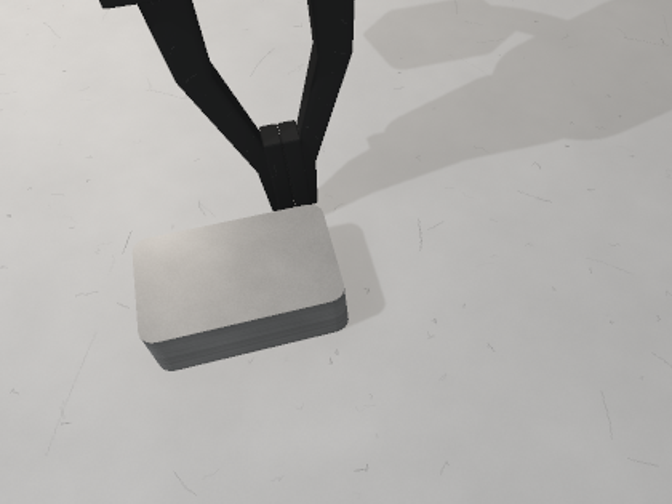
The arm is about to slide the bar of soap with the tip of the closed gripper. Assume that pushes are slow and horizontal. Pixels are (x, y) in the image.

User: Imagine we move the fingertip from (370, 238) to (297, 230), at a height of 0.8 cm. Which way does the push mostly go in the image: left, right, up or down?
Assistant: left

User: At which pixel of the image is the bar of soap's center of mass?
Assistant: (242, 285)

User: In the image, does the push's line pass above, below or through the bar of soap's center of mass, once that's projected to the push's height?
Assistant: Above it

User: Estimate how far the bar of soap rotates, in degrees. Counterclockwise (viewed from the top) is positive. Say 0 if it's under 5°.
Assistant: 22
